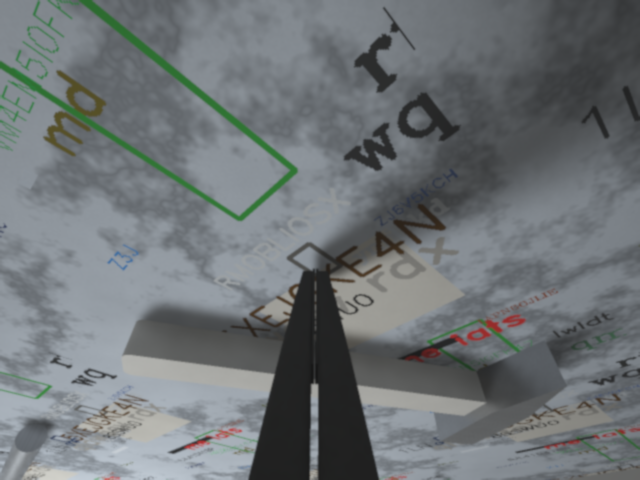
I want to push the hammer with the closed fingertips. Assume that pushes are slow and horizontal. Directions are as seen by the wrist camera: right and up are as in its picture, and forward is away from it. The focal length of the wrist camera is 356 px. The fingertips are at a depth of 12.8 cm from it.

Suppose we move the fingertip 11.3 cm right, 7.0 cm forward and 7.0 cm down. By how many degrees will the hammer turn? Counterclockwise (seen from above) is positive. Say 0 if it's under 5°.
-41

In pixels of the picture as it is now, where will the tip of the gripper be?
(520, 391)

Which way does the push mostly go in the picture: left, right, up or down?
right

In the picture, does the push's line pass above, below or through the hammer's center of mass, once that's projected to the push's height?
Above it
